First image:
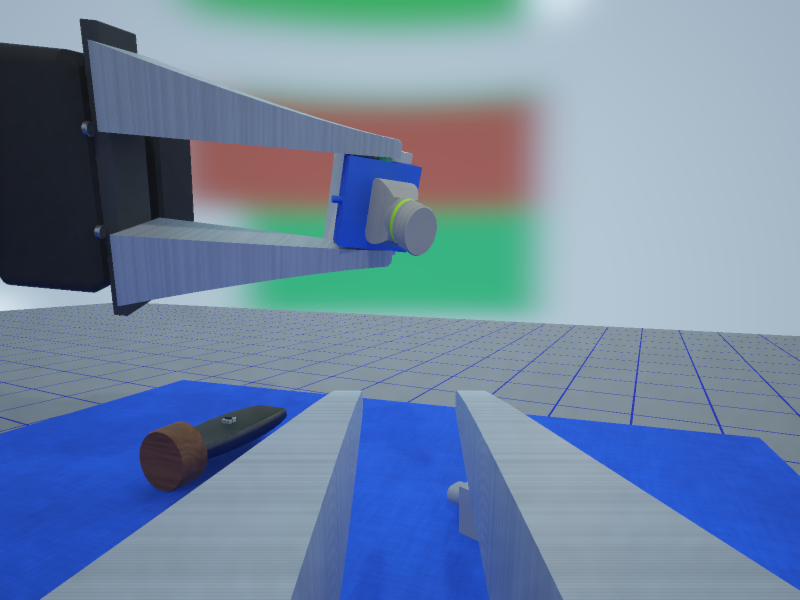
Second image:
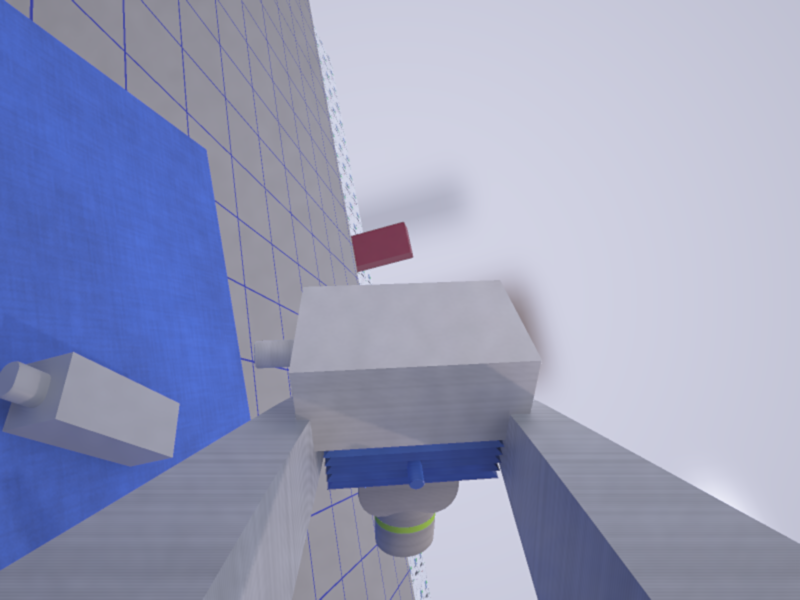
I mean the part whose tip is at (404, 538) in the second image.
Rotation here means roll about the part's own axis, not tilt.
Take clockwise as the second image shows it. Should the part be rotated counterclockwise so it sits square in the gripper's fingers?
no
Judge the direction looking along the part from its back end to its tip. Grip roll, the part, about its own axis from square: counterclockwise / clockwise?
counterclockwise
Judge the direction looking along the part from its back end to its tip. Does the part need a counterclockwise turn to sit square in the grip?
no
